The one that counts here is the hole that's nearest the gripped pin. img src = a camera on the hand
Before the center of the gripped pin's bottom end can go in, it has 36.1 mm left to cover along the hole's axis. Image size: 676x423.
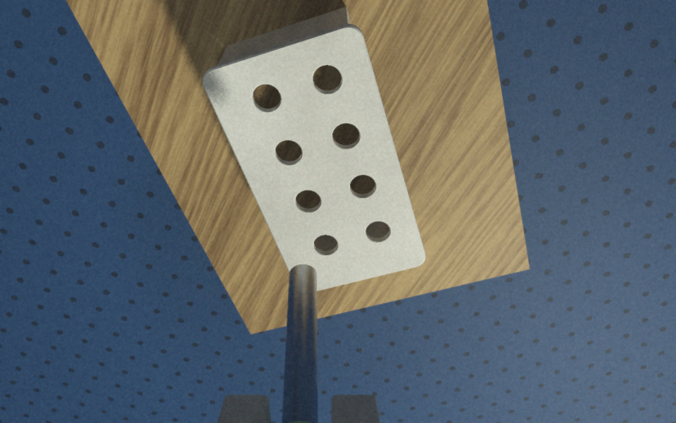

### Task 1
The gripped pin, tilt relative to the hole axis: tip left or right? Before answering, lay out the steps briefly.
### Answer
Tip at (302,274)
30 mm back along its center line: (301,366)
If it were straight, that would be at (296,362)
The difference has a component of 4.6 px right
At about 4.56 px/mm, that's 4.6 / 4.56 = 1.0 mm
Its rear end leans asin(1.0 / 30) = 2° that way, so its tip points left
Answer: Left
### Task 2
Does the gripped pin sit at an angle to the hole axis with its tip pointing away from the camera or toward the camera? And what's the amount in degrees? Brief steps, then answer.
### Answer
If it were straight, the gripped pin would be seen about 40° from end-on
It's seen about 42° from end-on
Its rear end leans 42 - 40 = 2° away from the camera, so its tip points toward the camera
Answer: Toward, 2°
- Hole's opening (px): (307,201)
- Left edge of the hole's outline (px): (295,200)
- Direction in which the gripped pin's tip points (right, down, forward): [-0.03, -0.60, 0.80]
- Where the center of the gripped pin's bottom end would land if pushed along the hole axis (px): (308,201)
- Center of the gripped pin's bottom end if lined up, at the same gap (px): (302,274)
